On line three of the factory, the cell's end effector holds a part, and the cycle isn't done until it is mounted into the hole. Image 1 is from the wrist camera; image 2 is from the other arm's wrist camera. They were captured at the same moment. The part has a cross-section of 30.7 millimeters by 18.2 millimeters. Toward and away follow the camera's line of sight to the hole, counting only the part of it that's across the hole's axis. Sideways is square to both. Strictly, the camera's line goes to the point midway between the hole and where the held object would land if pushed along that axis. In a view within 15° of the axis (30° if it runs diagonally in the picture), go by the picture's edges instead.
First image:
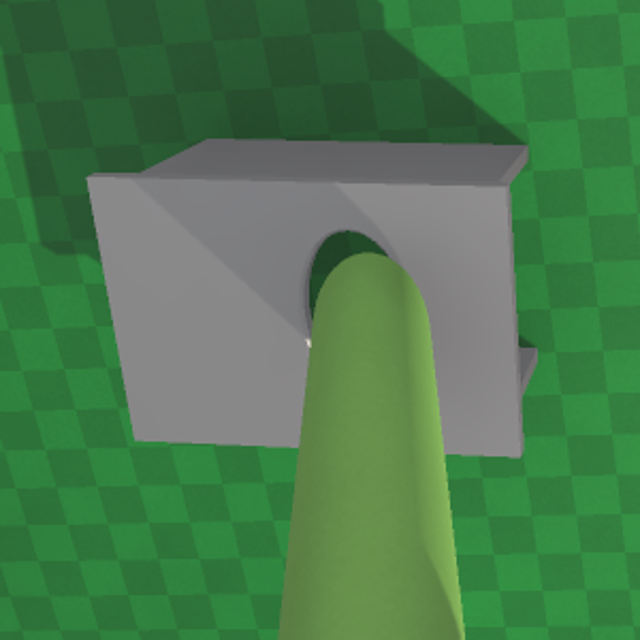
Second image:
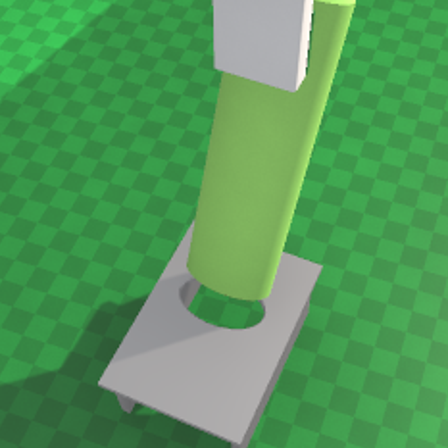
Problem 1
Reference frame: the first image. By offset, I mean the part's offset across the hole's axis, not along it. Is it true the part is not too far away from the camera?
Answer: Yes

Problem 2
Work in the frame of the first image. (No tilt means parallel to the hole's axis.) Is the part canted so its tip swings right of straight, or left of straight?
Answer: Left

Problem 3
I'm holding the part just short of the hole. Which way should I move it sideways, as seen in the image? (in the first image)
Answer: Left.

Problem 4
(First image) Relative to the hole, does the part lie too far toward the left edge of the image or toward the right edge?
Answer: It lies too far toward the right edge.

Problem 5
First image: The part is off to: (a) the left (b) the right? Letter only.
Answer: b
